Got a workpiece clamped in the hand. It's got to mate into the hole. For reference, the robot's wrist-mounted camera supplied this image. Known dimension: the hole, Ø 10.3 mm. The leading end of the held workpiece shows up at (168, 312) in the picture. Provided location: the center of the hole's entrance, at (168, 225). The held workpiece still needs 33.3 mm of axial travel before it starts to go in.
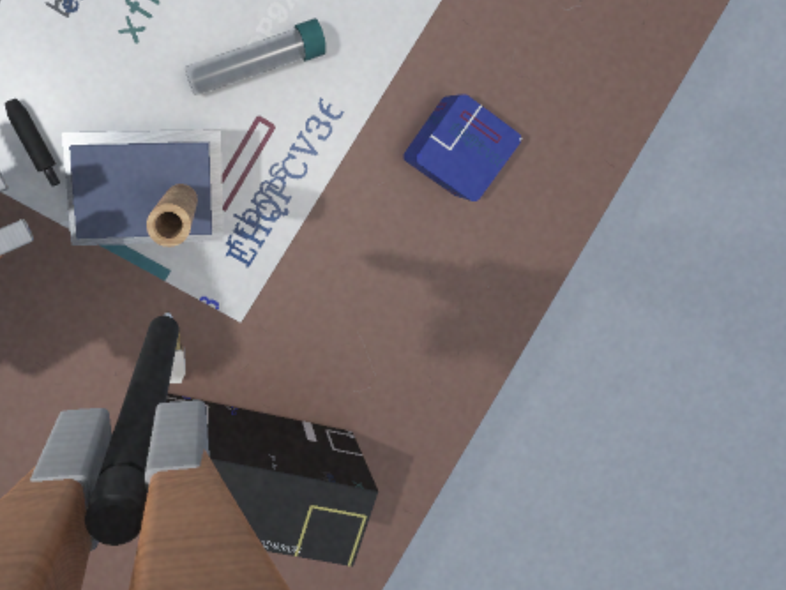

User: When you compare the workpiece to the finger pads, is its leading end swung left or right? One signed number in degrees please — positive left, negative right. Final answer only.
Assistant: 0

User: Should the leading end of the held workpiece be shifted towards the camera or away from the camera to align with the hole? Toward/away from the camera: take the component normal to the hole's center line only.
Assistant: towards

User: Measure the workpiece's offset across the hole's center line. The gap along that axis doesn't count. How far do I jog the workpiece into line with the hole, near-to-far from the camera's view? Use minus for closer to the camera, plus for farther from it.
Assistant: -20 mm
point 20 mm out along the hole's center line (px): (163, 237)
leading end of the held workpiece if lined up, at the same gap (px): (158, 246)
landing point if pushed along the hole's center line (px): (176, 280)
